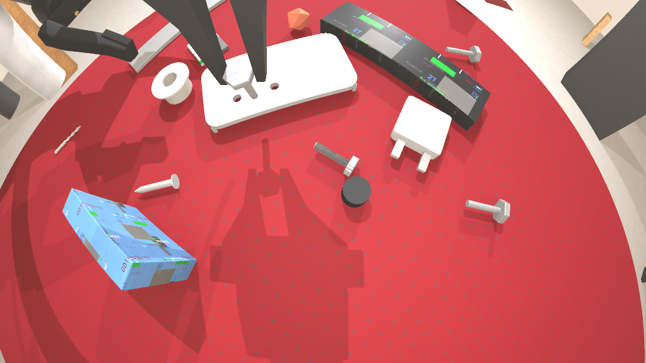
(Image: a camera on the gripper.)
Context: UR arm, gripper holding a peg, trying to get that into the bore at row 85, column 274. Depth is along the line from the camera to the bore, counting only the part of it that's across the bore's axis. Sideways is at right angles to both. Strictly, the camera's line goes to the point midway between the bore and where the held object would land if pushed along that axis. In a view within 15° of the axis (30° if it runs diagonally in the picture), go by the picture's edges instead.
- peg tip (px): [254, 96]
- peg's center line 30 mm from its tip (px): [241, 77]
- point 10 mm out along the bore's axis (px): [272, 78]
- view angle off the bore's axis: 38°
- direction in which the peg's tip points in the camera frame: [0.00, 0.06, 1.00]
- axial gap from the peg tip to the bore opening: 16.2 mm
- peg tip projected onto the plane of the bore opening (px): [259, 107]
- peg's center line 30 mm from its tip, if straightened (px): [243, 69]
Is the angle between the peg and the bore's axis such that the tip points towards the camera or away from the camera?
away
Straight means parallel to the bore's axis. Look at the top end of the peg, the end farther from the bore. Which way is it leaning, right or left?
Left
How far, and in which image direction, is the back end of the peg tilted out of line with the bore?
4° to the left
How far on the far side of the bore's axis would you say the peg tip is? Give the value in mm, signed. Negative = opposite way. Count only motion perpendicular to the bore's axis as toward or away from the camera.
-15.1
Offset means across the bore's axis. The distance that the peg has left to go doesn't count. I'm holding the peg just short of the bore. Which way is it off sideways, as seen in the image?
Left.
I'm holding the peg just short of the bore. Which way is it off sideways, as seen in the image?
Left.
